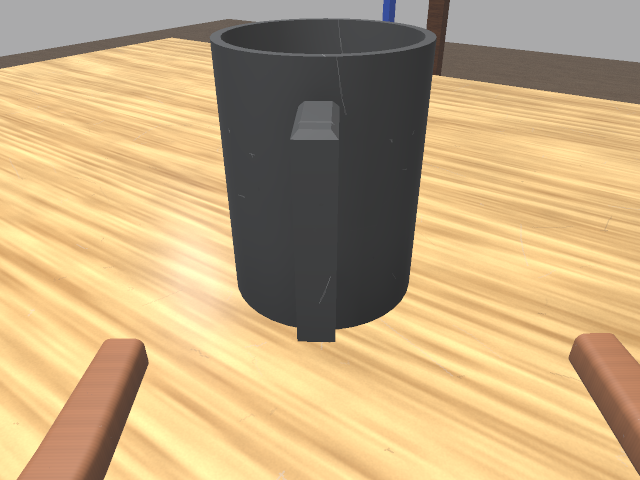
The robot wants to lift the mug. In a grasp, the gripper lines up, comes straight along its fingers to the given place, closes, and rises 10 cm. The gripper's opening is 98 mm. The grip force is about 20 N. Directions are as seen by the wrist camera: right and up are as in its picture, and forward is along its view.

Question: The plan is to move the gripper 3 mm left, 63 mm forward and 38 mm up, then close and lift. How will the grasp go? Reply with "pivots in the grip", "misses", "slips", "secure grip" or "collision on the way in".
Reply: secure grip

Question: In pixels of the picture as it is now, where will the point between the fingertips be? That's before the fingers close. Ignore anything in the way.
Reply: (336, 204)

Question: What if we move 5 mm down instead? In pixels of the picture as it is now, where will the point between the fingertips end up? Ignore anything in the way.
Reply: (358, 371)

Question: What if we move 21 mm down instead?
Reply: (359, 441)
